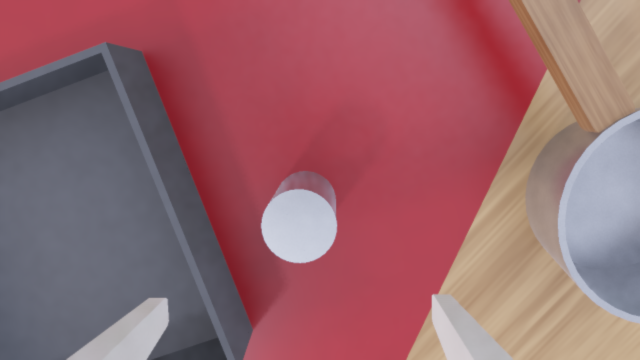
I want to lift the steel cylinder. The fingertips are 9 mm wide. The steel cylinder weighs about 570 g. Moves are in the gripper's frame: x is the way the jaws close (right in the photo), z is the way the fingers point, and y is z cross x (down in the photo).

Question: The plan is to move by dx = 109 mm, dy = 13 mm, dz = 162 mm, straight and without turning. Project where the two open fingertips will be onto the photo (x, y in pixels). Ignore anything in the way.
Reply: (432, 220) and (564, 218)

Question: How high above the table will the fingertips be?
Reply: 9 mm

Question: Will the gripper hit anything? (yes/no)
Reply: yes
